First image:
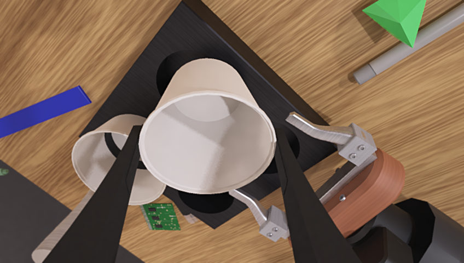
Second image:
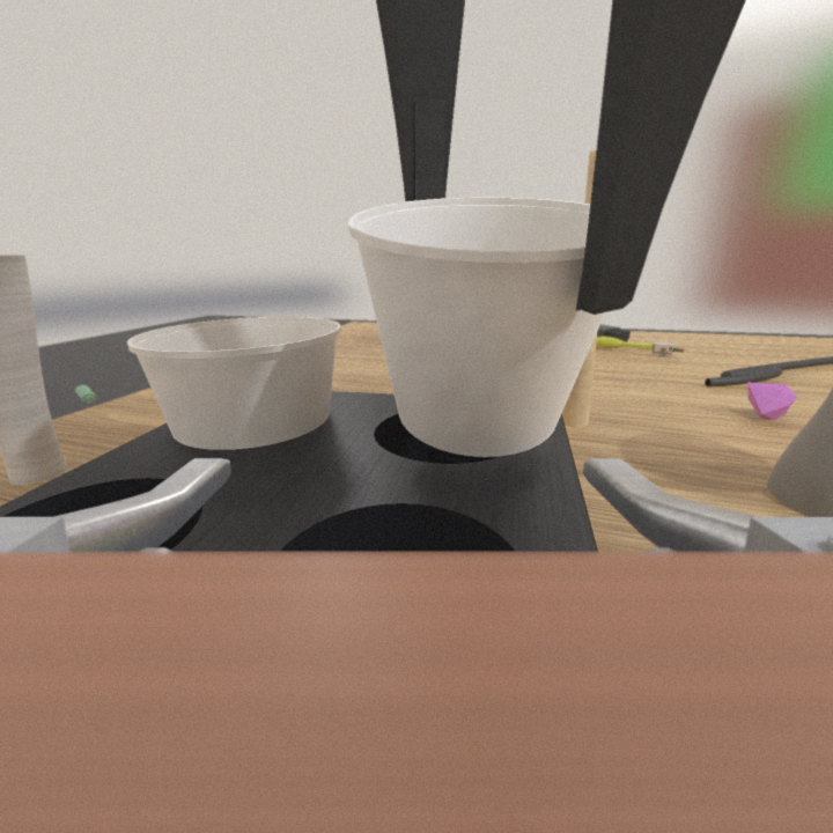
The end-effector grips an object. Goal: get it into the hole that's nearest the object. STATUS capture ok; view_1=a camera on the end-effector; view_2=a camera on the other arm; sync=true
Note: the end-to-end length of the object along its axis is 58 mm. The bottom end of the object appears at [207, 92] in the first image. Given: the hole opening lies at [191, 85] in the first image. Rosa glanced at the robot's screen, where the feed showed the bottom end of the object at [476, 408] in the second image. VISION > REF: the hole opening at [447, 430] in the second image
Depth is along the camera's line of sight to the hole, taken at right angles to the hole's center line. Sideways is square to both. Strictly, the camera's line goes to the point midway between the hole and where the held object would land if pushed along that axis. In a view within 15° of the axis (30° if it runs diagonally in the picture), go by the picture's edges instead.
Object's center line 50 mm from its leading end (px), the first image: [208, 140]
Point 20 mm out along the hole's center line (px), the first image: [185, 98]
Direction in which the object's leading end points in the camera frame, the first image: [-0.08, -0.64, 0.77]
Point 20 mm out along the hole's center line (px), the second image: [448, 377]
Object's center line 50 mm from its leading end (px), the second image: [489, 249]
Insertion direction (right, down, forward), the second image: [0.02, 0.94, 0.34]
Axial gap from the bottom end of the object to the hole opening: 0.0123 m
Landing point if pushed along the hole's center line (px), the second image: [475, 442]
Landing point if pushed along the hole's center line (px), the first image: [210, 84]

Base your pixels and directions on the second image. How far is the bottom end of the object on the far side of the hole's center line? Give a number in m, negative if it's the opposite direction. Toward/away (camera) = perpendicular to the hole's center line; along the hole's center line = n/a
-0.0103

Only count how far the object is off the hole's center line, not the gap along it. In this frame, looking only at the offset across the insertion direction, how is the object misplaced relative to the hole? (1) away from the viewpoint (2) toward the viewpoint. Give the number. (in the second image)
2

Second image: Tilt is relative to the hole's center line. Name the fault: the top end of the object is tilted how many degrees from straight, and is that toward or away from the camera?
13 degrees toward the camera

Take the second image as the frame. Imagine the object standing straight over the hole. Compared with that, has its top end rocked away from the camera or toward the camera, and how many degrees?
Toward the camera, 13 degrees.

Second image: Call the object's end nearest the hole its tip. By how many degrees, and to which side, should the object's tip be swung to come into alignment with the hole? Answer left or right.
2 degrees, right

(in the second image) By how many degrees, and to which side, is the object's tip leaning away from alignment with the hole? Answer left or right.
2 degrees, left

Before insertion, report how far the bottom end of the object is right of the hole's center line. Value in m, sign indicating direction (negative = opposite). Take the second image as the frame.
+0.0095

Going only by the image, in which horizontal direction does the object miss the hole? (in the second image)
Rightward

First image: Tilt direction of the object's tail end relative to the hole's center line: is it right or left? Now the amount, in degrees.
Right, 13°

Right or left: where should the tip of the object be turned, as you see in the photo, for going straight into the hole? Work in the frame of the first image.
right
